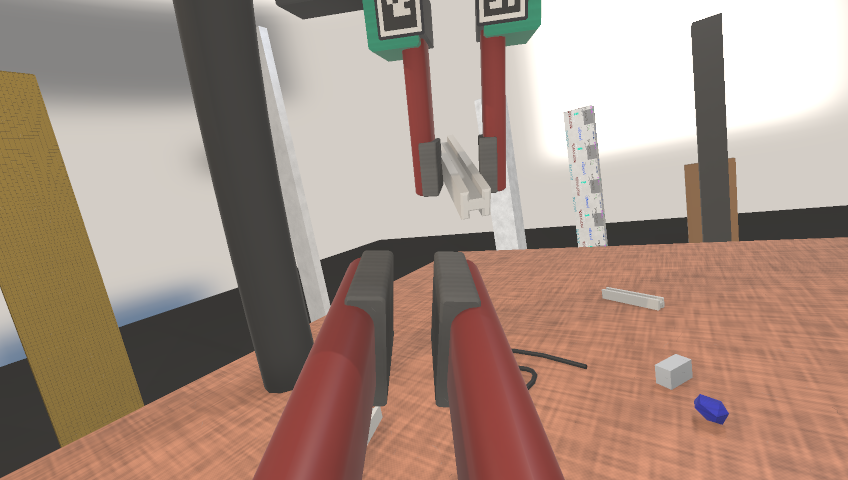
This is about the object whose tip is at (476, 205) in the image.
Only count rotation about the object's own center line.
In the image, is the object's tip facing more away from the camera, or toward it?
toward
